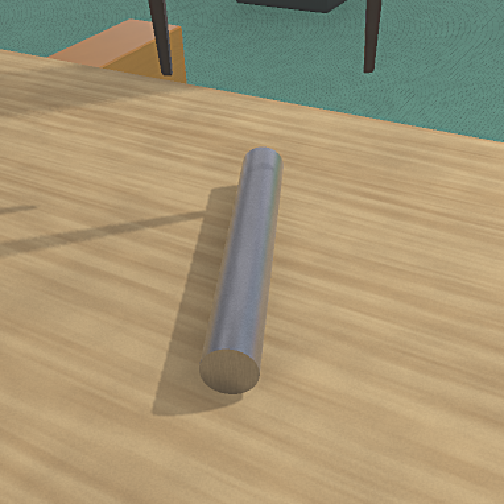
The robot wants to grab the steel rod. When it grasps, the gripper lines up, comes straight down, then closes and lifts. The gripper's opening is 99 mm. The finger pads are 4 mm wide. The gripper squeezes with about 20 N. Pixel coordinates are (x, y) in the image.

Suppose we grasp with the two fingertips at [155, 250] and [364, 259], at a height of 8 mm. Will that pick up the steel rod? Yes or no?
Yes
